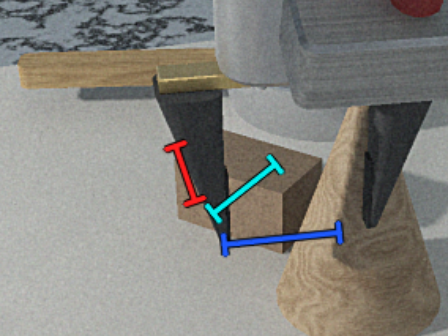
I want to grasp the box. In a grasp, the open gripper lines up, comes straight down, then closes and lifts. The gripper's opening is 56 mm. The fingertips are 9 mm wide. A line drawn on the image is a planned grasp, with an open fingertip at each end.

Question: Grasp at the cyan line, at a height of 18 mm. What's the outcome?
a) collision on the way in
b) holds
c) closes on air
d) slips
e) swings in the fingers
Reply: b
